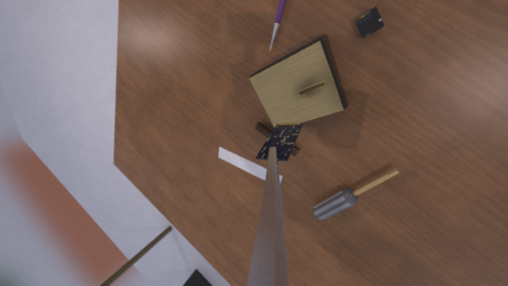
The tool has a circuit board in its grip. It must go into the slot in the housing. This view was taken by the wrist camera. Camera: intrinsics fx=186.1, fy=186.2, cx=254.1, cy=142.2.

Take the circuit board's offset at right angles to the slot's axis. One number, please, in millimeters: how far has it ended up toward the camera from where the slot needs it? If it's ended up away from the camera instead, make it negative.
-27.9 mm

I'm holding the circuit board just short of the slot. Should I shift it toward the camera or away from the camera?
I should shift it toward the camera.

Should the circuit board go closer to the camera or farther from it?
Closer

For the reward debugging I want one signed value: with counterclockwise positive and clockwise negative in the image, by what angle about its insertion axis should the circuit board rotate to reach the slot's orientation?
17°

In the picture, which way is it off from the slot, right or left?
left

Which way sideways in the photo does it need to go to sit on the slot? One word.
right

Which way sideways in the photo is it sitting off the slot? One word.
left
